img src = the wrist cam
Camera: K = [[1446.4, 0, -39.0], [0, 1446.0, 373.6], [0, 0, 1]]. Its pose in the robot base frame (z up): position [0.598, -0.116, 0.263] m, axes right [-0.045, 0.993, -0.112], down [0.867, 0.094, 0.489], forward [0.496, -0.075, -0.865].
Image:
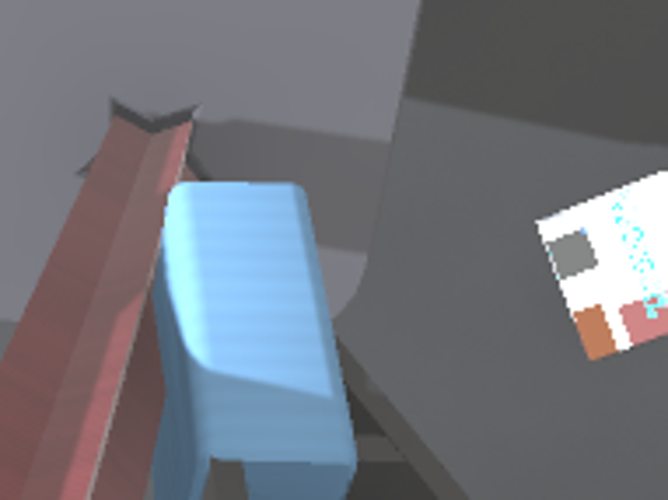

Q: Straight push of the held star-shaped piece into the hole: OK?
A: Not yet. Tilt the held star-shaped piece's back end 6.0° right and 3.7° away from the camera, pivoting on its tip. Then guide it straight in.
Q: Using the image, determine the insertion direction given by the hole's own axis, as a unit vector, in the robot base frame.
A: [0.00, 0.00, -1.00]
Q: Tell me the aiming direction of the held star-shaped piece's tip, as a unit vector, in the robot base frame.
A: [0.05, 0.11, -0.99]
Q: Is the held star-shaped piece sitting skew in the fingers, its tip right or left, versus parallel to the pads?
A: right
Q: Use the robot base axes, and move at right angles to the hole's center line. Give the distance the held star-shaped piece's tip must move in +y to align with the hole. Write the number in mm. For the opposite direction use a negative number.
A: 0
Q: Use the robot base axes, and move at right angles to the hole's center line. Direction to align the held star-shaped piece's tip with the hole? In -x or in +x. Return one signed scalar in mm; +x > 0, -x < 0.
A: 0
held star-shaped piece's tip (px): (148, 169)
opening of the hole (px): (149, 158)
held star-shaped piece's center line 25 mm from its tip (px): (114, 269)
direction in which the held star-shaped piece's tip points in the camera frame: [0.22, -0.43, 0.88]
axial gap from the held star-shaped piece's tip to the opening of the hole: 3 mm
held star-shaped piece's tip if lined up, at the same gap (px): (149, 170)
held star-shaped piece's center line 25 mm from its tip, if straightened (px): (149, 288)
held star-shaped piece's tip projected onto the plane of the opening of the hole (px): (148, 158)
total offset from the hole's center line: 0 mm
